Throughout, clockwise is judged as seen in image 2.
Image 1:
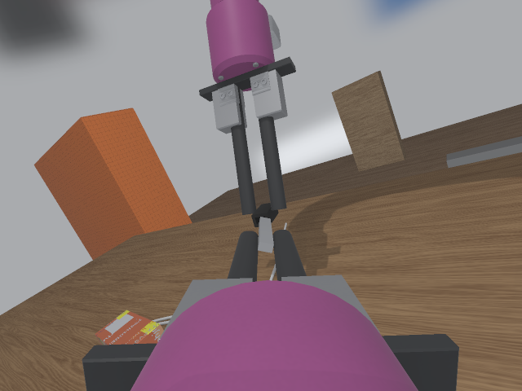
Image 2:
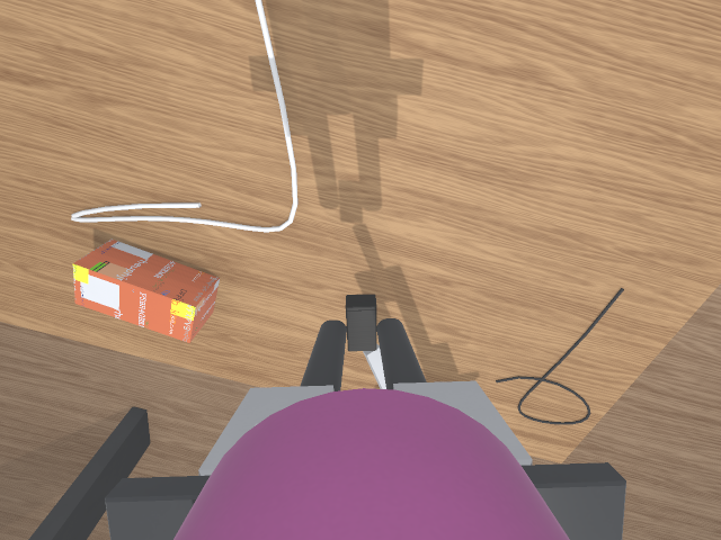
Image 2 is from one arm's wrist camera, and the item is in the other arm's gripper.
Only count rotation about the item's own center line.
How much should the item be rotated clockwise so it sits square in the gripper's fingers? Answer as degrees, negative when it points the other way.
13
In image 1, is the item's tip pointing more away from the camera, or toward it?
Away
